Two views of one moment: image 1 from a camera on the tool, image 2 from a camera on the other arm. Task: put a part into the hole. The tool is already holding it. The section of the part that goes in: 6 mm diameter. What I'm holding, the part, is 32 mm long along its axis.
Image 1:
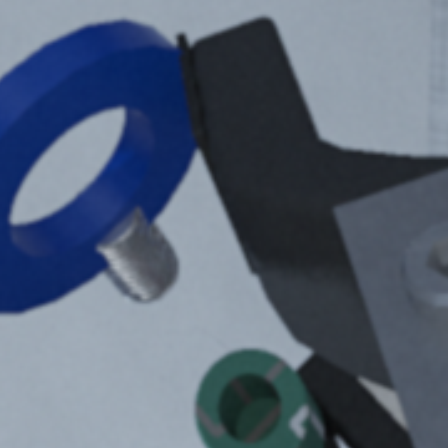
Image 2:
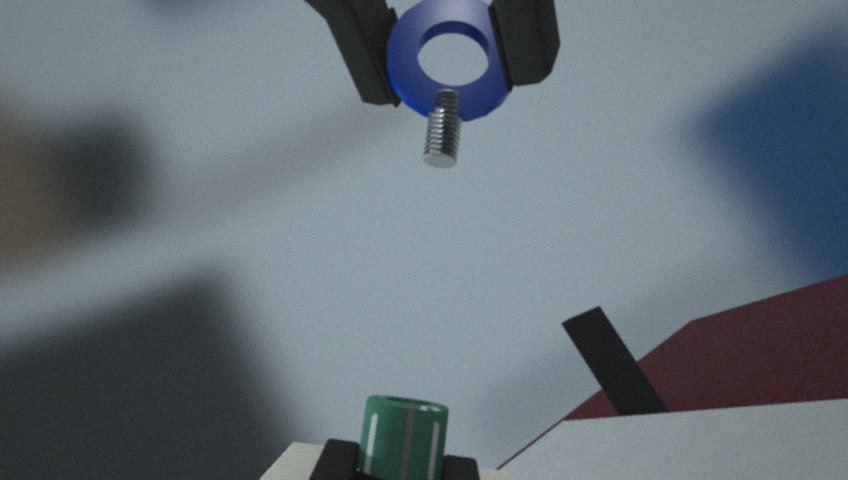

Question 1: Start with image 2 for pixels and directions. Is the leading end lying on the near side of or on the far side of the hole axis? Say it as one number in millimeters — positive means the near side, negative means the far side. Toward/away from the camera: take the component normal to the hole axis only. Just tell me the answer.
0.0

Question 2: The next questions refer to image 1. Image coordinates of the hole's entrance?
(249, 407)

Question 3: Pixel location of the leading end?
(147, 270)

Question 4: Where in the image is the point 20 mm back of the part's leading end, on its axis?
(71, 168)

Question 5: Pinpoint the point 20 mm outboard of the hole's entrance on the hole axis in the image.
(202, 344)

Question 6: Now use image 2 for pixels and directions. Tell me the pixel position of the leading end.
(439, 162)

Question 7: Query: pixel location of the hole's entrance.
(408, 401)

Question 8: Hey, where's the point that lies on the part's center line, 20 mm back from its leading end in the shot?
(453, 59)

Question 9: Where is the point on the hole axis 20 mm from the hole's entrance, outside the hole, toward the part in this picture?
(425, 270)

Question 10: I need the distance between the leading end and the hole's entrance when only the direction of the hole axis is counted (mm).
38.9

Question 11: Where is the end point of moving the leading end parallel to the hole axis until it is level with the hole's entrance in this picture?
(408, 401)

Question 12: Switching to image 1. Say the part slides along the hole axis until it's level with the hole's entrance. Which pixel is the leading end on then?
(249, 407)
